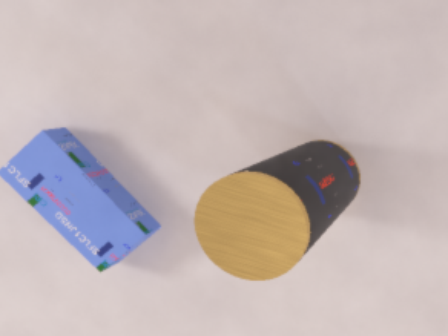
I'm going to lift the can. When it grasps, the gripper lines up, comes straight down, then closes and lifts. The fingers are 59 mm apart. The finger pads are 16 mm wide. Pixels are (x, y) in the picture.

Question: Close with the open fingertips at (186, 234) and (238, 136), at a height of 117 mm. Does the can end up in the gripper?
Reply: No.
